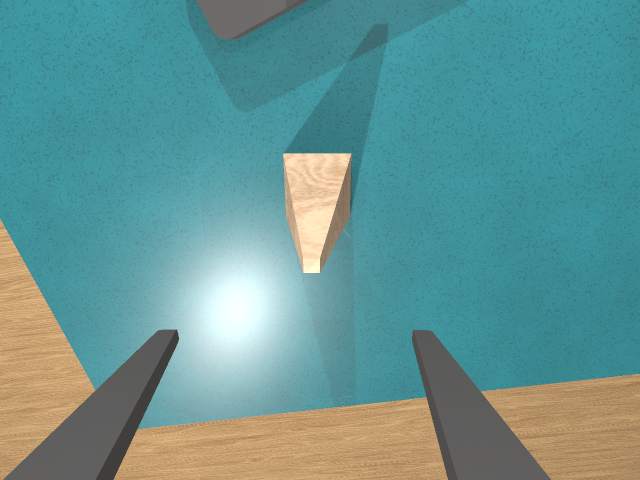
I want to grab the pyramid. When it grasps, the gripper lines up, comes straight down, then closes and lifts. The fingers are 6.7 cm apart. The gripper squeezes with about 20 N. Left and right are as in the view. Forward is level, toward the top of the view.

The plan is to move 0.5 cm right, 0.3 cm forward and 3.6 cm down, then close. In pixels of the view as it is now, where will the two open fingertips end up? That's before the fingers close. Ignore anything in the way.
(224, 262) and (410, 262)

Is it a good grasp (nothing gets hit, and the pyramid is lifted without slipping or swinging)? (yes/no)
yes

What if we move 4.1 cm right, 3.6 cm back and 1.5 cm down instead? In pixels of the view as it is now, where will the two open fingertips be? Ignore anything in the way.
(321, 389) and (511, 391)
